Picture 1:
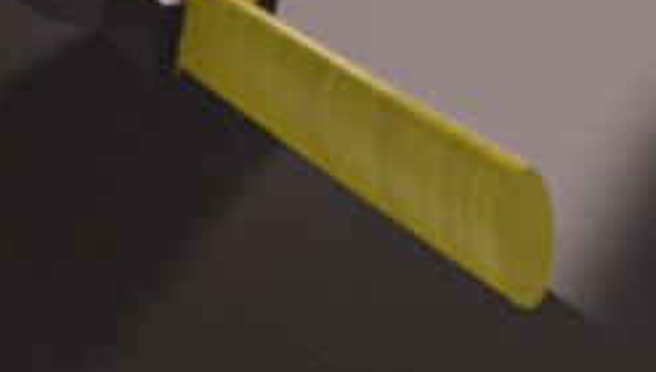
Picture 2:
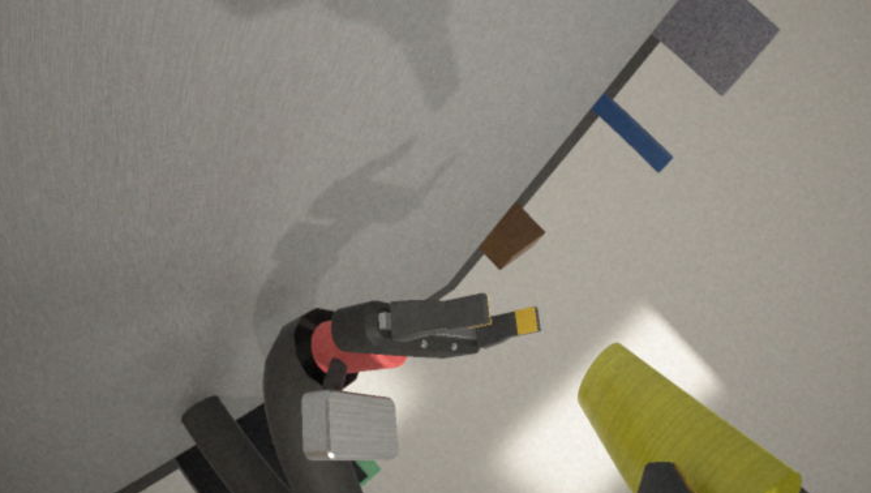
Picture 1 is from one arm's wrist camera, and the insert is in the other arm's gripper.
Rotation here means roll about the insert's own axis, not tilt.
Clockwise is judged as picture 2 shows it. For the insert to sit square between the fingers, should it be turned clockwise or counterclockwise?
counterclockwise
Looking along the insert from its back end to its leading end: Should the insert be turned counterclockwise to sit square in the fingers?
yes
